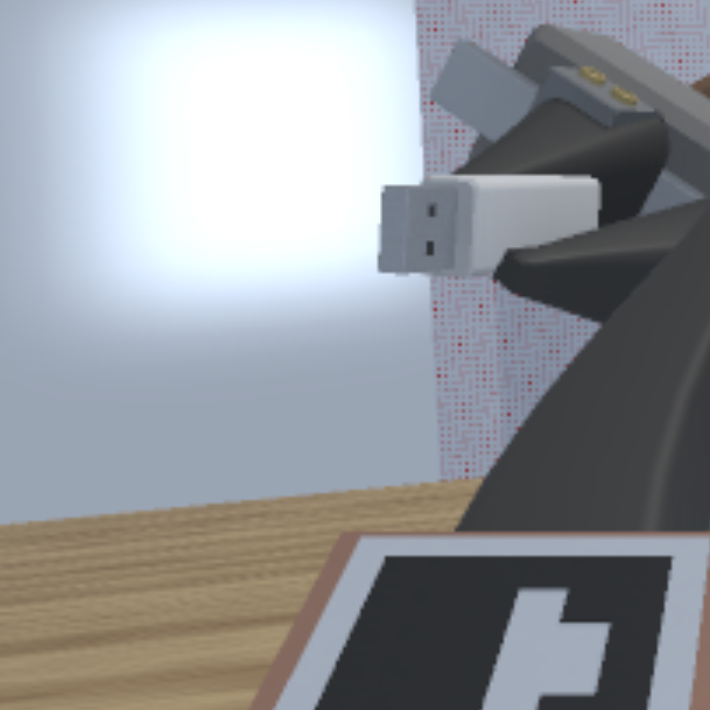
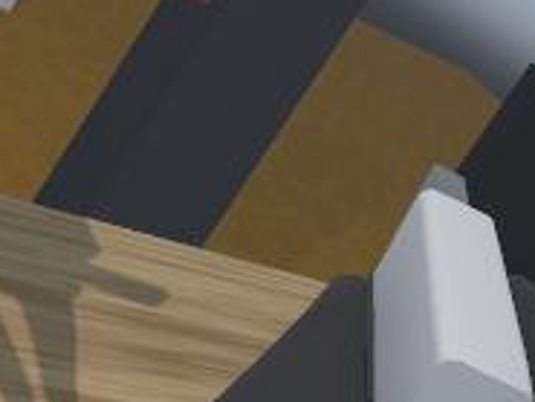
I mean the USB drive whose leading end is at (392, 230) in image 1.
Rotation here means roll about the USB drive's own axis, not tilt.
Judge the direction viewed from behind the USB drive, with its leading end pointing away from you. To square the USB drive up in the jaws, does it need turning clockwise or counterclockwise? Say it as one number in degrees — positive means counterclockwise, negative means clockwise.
28
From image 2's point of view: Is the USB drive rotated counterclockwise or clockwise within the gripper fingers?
clockwise
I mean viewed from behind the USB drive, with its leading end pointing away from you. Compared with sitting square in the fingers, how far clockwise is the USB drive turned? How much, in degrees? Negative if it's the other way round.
28
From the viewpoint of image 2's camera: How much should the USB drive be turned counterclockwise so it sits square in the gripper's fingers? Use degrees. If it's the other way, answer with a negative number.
28
